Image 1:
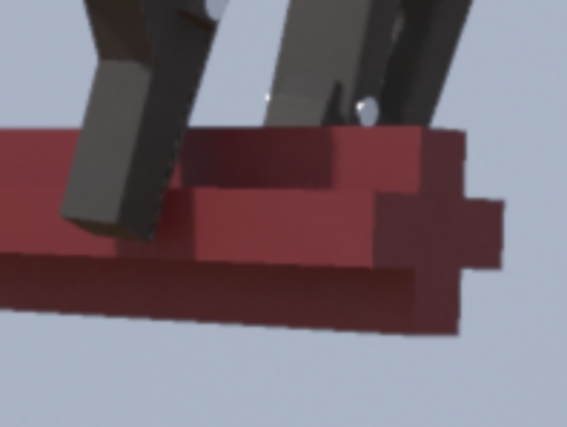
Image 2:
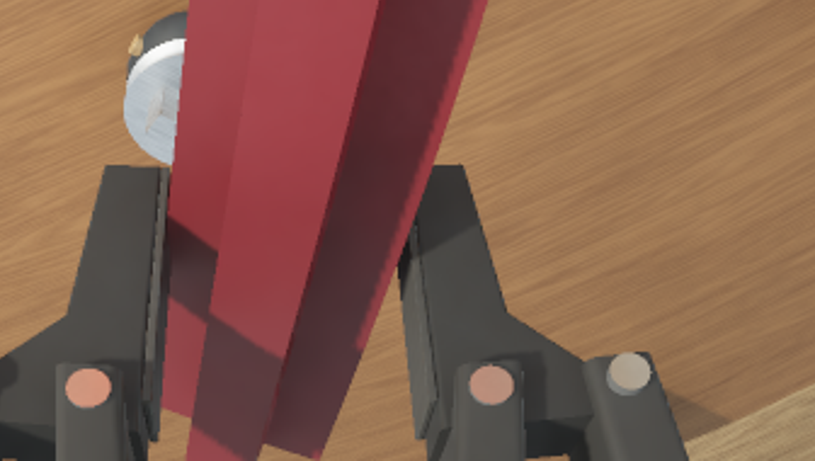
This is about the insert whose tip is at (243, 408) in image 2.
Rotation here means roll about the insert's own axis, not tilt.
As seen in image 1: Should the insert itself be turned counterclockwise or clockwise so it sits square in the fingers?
clockwise
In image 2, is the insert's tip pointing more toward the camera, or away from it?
away
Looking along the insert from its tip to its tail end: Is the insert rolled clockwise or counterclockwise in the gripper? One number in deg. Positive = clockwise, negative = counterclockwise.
-18.0
